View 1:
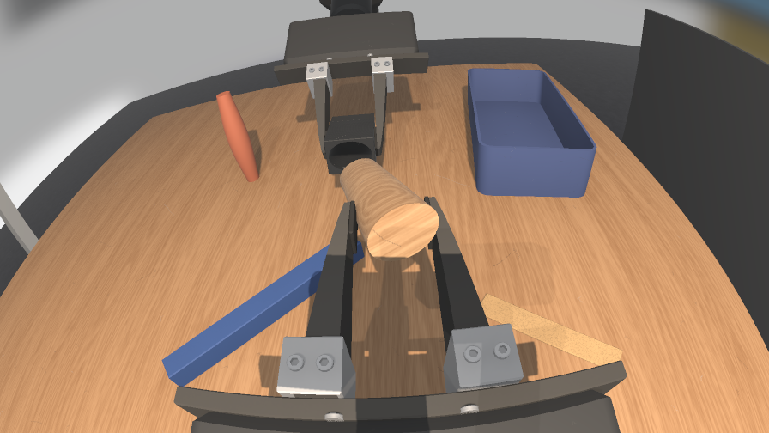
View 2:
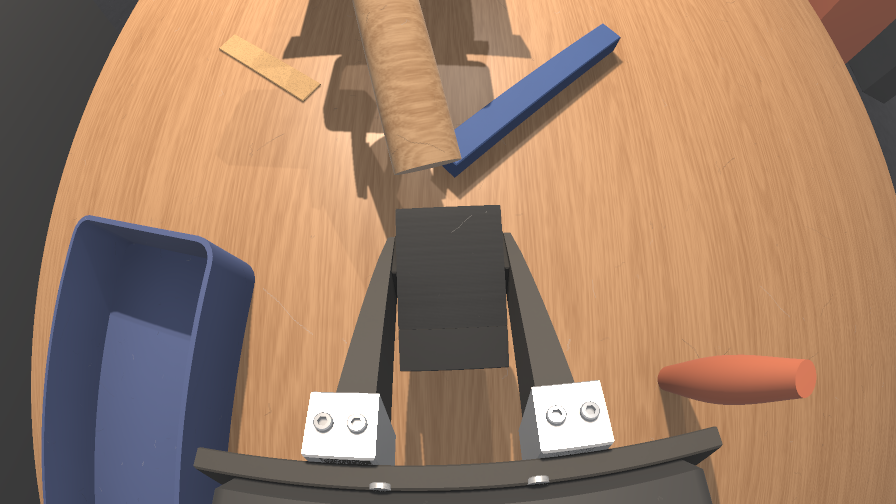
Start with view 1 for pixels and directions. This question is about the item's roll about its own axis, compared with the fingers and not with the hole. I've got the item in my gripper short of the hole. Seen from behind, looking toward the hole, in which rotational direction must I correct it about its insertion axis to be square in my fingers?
Clockwise
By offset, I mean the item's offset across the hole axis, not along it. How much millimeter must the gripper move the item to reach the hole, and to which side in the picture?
7.4 mm to the left
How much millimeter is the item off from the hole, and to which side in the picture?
7.4 mm to the right
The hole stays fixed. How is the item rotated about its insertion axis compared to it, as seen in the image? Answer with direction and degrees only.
counterclockwise 22 degrees
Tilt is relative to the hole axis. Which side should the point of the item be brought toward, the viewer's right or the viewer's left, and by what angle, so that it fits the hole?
The viewer's right, 8°
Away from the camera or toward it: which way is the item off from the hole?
away
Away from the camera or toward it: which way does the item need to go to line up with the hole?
toward
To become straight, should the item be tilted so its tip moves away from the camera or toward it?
It should be tilted so its tip moves toward the camera.
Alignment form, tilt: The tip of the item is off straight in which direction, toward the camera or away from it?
The tip is off straight by 19° away from the camera.
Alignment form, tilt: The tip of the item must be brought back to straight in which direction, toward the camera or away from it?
The tip must be brought back 19° toward the camera.
